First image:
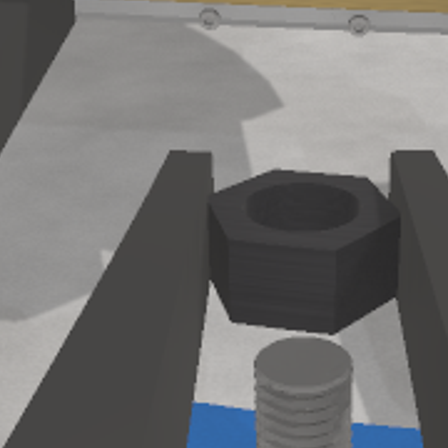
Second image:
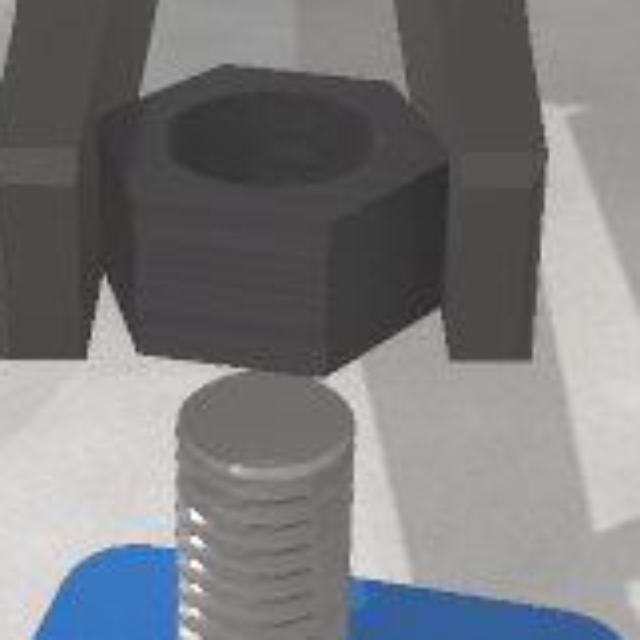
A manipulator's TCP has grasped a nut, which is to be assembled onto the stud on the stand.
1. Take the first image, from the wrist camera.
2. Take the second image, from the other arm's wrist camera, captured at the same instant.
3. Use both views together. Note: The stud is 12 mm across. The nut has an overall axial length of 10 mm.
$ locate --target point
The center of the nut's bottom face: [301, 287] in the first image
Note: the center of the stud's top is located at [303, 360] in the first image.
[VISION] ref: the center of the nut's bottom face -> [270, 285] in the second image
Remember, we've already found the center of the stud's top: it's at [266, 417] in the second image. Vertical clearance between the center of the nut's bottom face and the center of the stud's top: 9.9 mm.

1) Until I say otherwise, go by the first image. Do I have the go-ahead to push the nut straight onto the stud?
Yes. It's lined up and straight, so slide it straight on.
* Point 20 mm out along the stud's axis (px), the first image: [302, 208]
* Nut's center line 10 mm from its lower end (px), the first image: [302, 207]
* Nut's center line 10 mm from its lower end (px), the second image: [271, 139]
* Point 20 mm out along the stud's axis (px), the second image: [271, 136]
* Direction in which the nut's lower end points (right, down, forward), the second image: [-0.03, 0.91, 0.40]
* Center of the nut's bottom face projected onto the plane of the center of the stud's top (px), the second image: [267, 419]
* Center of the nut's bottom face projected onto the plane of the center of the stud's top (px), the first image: [302, 359]
